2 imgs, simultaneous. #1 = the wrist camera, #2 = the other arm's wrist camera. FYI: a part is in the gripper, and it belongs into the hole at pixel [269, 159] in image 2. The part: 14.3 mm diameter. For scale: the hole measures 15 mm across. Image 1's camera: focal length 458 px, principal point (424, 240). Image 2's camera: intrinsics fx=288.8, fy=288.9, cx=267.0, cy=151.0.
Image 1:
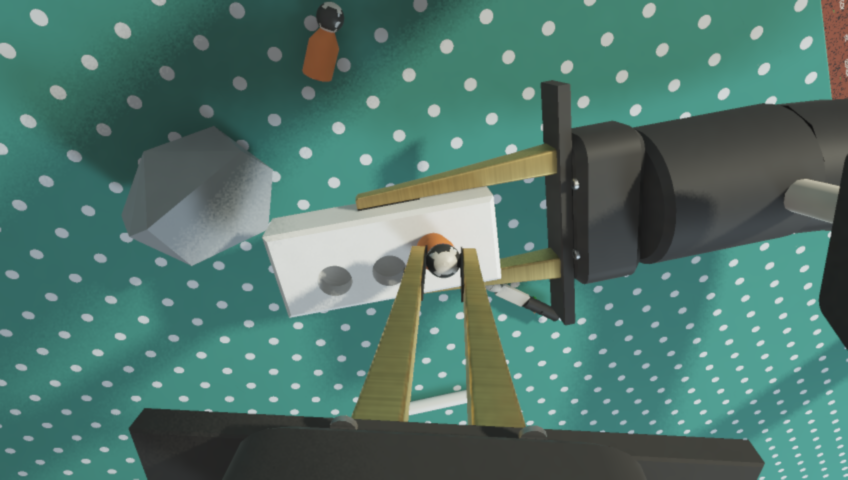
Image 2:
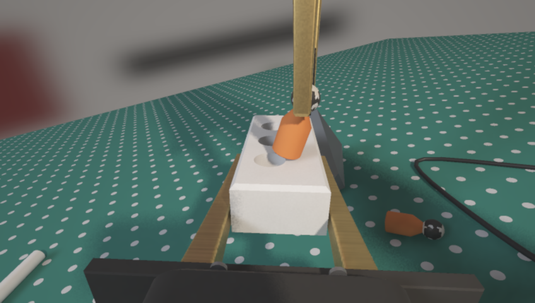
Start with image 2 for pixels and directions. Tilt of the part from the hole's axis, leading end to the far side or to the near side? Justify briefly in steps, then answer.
Leading end at (286, 151)
10 mm back along its center line: (292, 133)
If it were straight, that would be at (286, 132)
The difference has a component of 0.6 px to the near side
At about 0.76 px/mm, that's 0.6 / 0.76 = 0.8 mm
Its tail end leans asin(0.8 / 10) = 5° that way, so its leading end points to the far side
=> Far side
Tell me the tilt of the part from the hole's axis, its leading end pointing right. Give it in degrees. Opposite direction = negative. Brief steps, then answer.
Leading end at (286, 151)
10 mm back along its center line: (292, 133)
If it were straight, that would be at (286, 132)
The difference has a component of 5.9 px right
At about 2.17 px/mm, that's 5.9 / 2.17 = 2.7 mm
Its tail end leans asin(2.7 / 10) = 16° that way, so its leading end points left
=> -16
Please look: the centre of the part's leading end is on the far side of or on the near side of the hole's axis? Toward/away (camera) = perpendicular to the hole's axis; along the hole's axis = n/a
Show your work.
Image 2: leading end at (286, 151), hole at (269, 159)
Image 1: leading end at (433, 249), hole at (443, 261)
Let g be the gap along the axis, d the offset away from image 2's camera, and s the offset to the right in image 2
s ≈ 7.7 mm
In image 2 it looks 3.8 mm out along the axis: 0.9 g + 0.43 d - 0.01 s = 3.8
In image 1 it looks -3.0 mm across the axis (right is positive): -0.99 d + 0.11 s = -3.0
Solving: g = 2.5 mm, d = 3.9 mm
=> Far side
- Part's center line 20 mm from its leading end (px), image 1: (440, 257)
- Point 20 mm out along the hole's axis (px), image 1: (450, 283)
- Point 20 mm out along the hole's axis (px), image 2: (270, 118)
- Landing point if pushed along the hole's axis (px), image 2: (286, 156)
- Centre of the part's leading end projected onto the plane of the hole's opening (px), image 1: (432, 246)
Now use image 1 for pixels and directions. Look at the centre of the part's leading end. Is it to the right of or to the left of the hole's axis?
Left
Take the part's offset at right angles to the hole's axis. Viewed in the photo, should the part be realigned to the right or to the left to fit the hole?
Right
